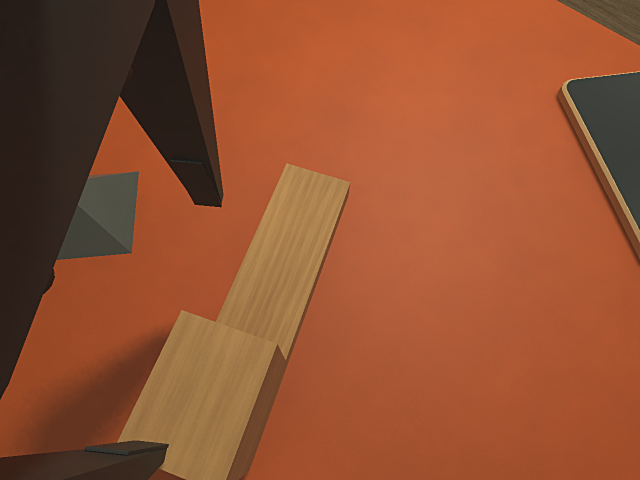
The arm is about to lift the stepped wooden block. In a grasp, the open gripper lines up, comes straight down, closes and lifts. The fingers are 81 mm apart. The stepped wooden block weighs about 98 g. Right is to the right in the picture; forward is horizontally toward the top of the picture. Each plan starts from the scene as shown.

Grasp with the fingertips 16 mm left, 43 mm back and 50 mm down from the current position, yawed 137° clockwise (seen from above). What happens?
It slips out as the fingers close.

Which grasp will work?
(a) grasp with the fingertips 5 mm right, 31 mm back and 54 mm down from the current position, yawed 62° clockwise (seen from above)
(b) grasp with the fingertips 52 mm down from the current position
(a)
